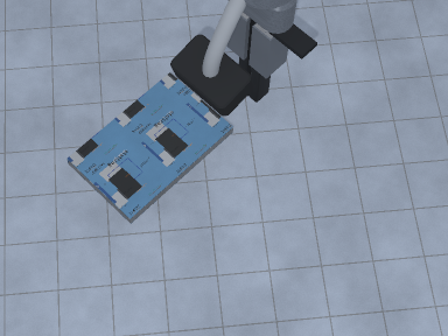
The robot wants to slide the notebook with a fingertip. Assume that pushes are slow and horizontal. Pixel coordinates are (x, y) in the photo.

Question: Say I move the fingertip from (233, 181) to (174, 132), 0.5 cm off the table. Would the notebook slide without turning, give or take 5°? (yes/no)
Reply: no
